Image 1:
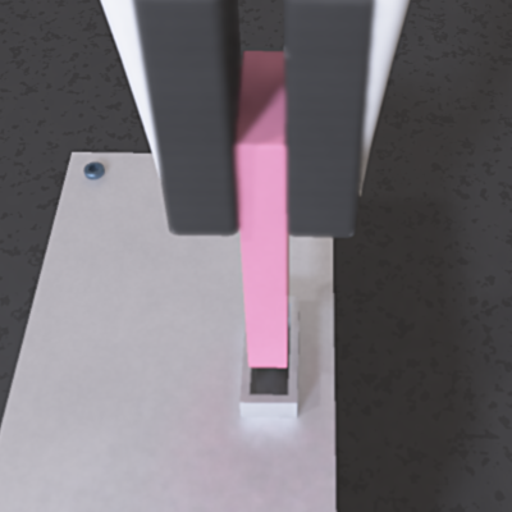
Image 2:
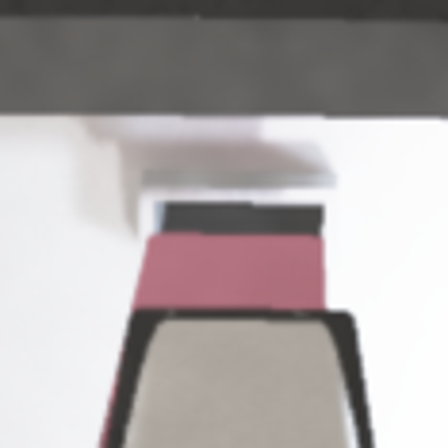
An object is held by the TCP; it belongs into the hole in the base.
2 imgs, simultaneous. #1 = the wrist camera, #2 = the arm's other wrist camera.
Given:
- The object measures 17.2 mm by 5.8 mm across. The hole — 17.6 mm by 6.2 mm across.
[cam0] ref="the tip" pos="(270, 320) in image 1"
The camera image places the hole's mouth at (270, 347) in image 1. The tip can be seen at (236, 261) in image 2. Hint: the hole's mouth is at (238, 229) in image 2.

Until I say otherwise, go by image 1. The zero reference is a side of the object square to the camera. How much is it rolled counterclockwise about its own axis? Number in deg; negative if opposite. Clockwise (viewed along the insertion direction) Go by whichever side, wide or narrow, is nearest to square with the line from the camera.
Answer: -4

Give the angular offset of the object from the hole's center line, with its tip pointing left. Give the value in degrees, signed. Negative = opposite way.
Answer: 0

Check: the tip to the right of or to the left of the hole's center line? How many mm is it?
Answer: 0.0 mm
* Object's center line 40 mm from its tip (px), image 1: (264, 141)
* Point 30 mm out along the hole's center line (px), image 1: (267, 231)
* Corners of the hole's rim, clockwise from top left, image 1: (254, 302), (290, 303), (288, 395), (249, 394)
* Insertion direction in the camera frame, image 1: [-0.02, 0.68, 0.73]
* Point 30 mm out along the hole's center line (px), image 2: (227, 372)
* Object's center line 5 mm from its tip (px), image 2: (234, 283)
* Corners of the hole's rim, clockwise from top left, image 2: (153, 200), (325, 202), (323, 258), (154, 255)
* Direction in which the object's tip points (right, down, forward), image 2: [0.04, -0.36, 0.93]
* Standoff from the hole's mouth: 7.9 mm
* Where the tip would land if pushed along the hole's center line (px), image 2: (238, 229)
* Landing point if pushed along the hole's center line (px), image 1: (270, 347)
